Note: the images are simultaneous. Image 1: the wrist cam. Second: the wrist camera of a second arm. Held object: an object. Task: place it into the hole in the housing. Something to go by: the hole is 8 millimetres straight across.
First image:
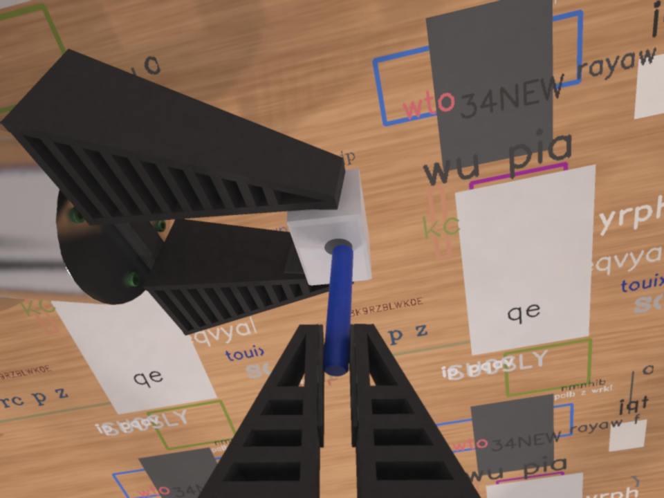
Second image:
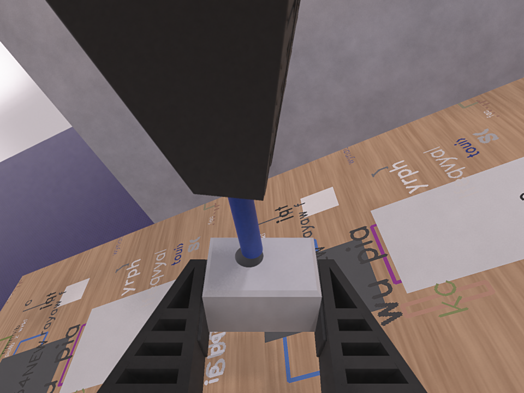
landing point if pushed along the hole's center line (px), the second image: [252, 252]
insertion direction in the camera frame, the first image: [0.00, -0.79, 0.62]
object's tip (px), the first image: [342, 250]
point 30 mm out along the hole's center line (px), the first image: [340, 344]
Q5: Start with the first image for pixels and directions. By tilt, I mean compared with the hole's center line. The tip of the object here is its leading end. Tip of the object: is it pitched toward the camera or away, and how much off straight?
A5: Away, 6°
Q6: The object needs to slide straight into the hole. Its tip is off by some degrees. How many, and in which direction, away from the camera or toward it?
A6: 6 degrees, away from the camera.
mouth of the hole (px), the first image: [338, 247]
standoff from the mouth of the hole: 1 mm
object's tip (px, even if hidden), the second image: [252, 251]
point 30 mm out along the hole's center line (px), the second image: [246, 170]
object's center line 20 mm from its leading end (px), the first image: [339, 307]
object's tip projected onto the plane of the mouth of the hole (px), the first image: [342, 249]
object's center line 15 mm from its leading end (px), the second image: [244, 214]
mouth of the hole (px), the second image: [249, 255]
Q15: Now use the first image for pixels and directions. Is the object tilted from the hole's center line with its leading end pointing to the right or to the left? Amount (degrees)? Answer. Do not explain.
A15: 4° right
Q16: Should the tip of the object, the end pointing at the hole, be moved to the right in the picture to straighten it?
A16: No
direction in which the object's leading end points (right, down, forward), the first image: [0.06, -0.71, 0.70]
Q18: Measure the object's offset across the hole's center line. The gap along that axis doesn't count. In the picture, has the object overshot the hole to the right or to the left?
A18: It has overshot to the right.
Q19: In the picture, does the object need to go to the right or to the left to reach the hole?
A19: It needs to go to the left.
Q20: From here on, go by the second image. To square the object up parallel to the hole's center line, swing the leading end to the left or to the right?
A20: left
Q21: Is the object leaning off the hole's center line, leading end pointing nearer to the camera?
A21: no
